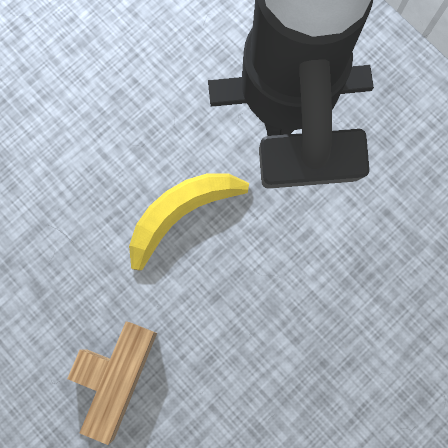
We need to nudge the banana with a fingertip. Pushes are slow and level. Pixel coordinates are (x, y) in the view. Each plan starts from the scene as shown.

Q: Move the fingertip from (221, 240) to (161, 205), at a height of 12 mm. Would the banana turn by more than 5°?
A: Yes.

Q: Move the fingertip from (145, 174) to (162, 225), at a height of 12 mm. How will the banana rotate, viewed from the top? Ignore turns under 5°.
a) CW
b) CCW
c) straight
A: b
